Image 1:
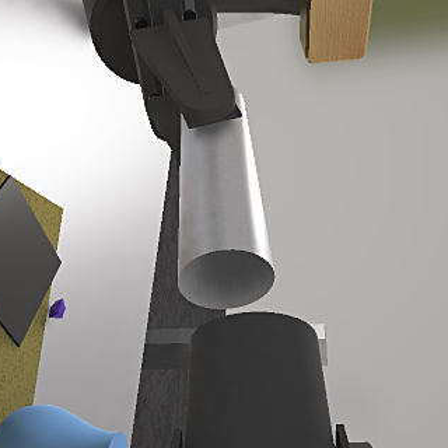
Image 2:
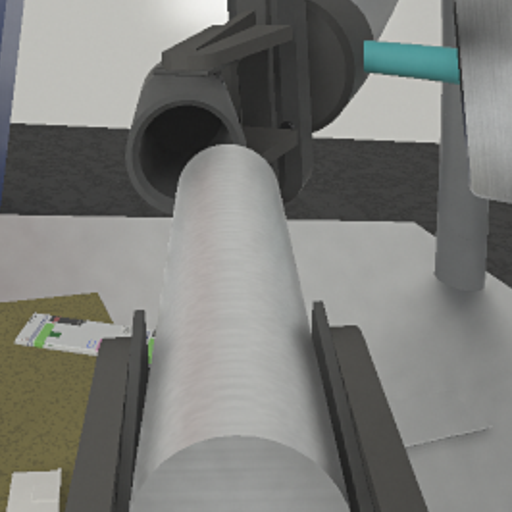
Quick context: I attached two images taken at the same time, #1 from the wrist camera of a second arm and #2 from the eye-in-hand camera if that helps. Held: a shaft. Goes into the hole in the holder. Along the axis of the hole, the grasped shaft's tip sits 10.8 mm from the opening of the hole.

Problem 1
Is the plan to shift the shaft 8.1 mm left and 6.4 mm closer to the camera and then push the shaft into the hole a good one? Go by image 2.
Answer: Not yet. Tilt the shaft's rear end 4.3° right and 3.4° closer to the camera, pivoting on its tip. Then make that move, and guide it straight in.
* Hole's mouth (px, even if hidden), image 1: (253, 343)
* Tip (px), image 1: (226, 281)
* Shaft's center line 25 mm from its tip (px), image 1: (220, 205)
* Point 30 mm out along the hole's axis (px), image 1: (248, 236)
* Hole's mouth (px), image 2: (186, 154)
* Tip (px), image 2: (228, 194)
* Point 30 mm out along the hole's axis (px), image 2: (189, 206)
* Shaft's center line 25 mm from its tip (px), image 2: (230, 258)
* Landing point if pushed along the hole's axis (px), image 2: (224, 176)
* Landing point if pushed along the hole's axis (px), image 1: (226, 325)
